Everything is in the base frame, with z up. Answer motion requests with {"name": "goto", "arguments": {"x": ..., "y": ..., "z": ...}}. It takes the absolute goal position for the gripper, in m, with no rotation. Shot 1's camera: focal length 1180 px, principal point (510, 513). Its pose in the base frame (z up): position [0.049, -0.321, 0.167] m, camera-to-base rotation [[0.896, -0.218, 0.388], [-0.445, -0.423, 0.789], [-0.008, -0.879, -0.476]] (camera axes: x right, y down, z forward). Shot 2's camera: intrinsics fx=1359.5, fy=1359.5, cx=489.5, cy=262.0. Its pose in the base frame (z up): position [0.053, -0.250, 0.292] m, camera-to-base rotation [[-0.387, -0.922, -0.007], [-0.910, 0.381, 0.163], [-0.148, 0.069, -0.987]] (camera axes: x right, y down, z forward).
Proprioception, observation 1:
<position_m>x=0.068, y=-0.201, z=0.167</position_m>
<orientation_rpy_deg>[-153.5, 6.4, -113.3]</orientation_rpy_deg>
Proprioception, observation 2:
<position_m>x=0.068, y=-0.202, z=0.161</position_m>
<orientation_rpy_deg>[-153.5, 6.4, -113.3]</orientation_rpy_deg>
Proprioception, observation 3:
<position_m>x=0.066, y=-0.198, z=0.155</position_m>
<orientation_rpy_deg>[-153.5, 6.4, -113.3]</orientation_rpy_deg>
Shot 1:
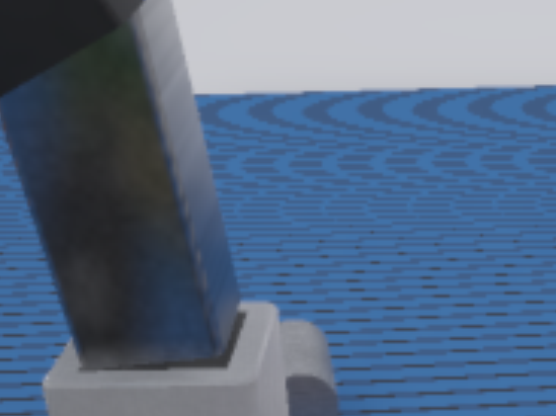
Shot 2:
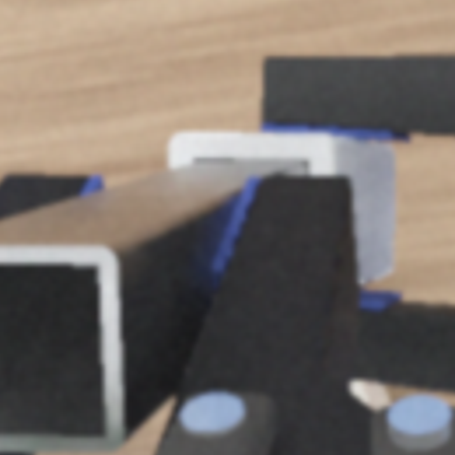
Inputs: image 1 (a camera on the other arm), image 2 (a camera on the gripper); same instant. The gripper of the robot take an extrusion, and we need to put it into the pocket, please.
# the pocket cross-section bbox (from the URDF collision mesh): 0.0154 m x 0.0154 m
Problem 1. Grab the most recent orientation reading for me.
[-153.5, 6.4, -113.3]
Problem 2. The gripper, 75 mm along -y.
{"name": "goto", "arguments": {"x": 0.066, "y": -0.273, "z": 0.155}}
